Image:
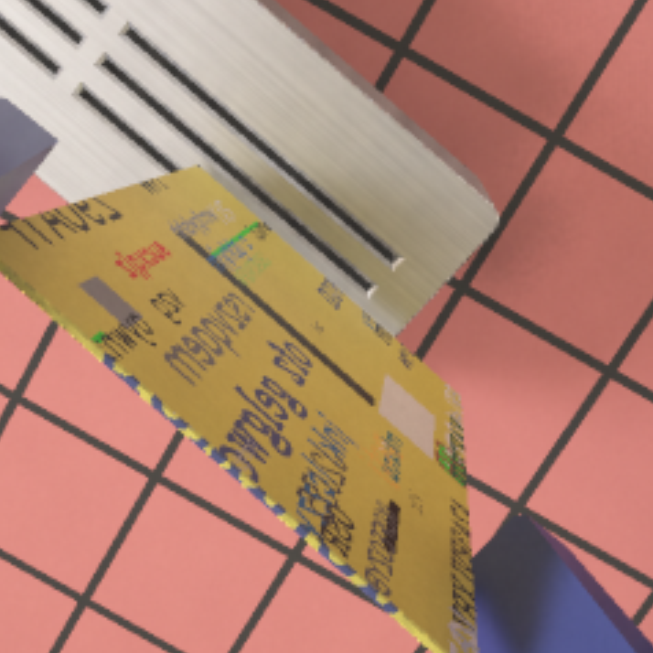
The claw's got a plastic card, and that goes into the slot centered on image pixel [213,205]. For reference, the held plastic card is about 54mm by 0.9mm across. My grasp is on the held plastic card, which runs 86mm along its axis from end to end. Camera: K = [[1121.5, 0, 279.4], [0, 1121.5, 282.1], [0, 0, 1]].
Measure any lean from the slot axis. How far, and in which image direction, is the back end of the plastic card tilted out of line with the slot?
2.2° to the left

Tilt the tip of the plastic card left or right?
Left

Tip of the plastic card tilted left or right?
Right

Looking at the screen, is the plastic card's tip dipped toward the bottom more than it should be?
Yes

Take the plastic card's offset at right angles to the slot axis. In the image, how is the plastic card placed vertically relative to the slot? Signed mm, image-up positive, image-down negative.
-11.3 mm

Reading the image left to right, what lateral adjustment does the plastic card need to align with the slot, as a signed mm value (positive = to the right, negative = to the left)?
-18.2 mm

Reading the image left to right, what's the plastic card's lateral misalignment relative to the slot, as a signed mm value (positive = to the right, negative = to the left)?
+18.2 mm

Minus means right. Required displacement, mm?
18.2 mm
